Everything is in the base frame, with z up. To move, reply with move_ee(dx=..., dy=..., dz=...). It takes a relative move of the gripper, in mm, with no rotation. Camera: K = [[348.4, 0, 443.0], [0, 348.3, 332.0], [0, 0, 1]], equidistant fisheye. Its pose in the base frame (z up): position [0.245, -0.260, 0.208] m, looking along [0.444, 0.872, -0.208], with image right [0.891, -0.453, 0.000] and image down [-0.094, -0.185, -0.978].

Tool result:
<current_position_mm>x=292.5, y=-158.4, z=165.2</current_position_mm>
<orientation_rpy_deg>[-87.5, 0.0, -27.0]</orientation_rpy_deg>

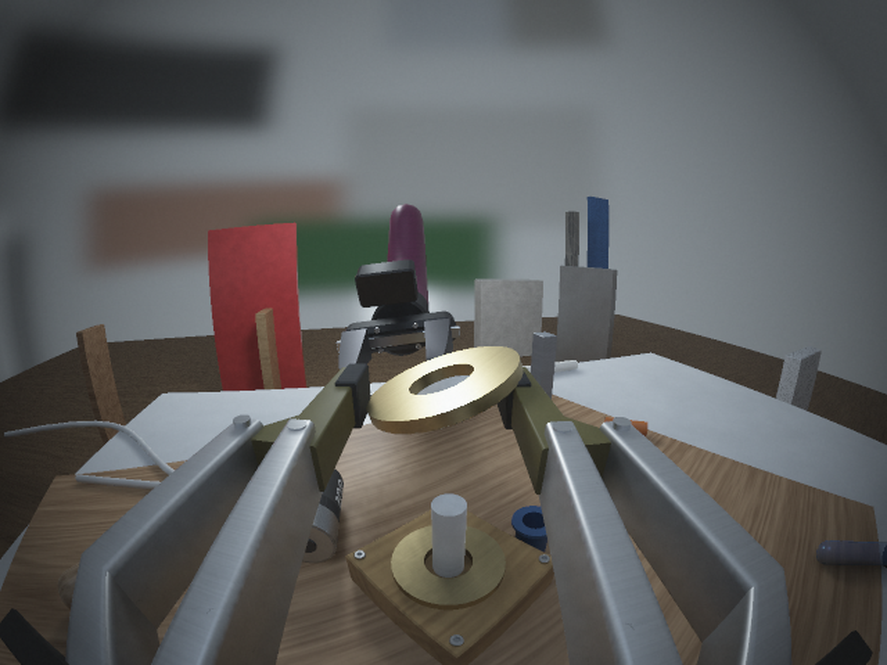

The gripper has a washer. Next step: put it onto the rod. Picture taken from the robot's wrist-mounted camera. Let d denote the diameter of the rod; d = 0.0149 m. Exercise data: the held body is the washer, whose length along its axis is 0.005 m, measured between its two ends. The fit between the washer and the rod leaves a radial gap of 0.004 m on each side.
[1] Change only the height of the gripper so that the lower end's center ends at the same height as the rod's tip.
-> move_ee(dx=0.0, dy=0.0, dz=-53.4)
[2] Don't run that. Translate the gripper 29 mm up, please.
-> move_ee(dx=0.0, dy=0.0, dz=29.0)
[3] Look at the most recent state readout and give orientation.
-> [-87.5, 0.0, -27.0]
